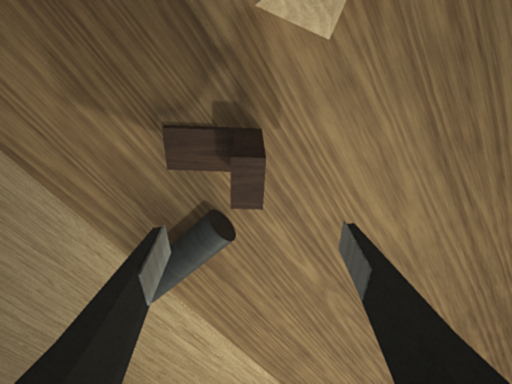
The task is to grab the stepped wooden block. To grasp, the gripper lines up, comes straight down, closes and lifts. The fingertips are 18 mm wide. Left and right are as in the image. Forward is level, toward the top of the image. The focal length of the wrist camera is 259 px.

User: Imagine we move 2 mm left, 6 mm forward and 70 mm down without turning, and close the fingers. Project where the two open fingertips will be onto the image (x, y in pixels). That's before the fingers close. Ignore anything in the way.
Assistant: (191, 173) and (310, 171)

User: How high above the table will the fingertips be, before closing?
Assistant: 49 mm

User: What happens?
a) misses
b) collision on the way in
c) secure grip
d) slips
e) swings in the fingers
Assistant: c
